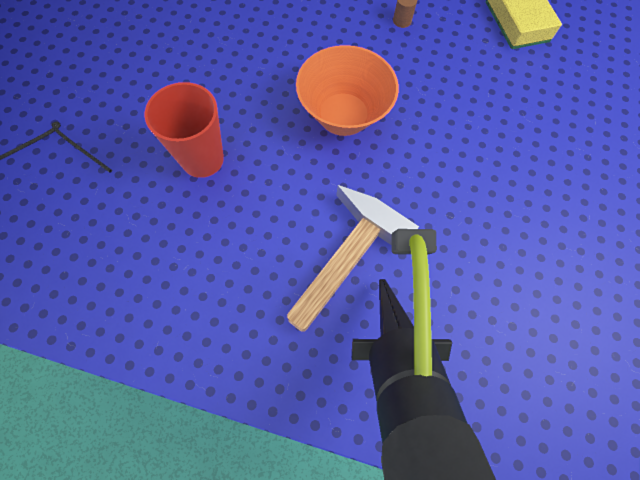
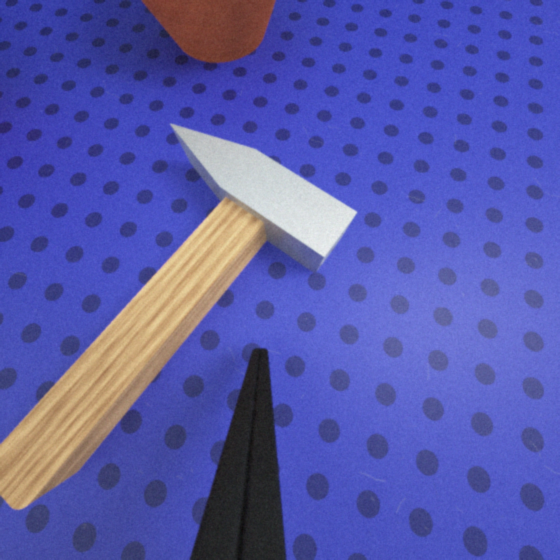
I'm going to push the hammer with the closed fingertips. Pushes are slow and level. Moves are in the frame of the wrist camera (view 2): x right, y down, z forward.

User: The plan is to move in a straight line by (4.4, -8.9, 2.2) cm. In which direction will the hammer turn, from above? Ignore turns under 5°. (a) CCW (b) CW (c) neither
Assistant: a
